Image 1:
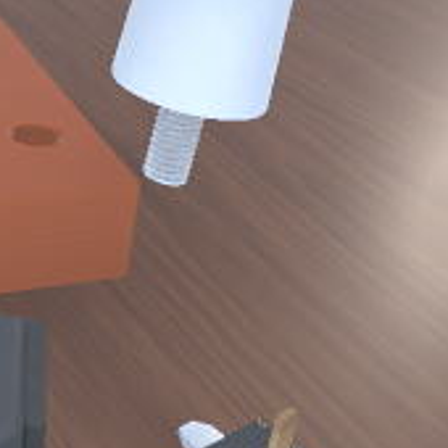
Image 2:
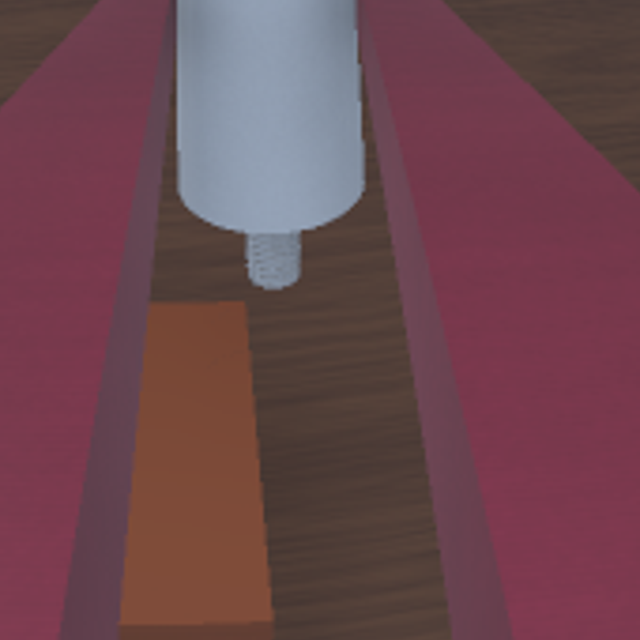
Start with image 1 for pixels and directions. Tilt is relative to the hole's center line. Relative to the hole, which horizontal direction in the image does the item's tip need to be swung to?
Right
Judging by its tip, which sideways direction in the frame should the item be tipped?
Right
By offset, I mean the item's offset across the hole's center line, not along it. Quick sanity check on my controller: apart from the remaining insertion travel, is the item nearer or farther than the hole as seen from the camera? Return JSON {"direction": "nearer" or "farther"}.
{"direction": "nearer"}
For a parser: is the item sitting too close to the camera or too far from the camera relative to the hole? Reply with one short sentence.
It is too close to the camera.
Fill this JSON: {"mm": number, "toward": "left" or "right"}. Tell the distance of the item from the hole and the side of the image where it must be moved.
{"mm": 24, "toward": "left"}
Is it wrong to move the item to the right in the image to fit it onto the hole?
Yes
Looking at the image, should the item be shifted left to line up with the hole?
Yes
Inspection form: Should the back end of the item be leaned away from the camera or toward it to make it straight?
The back end should be leaned 5.7° toward the camera.
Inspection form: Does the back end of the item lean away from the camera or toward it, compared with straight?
The back end leans 5.7° away from the camera.
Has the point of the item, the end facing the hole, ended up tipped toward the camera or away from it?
Toward the camera
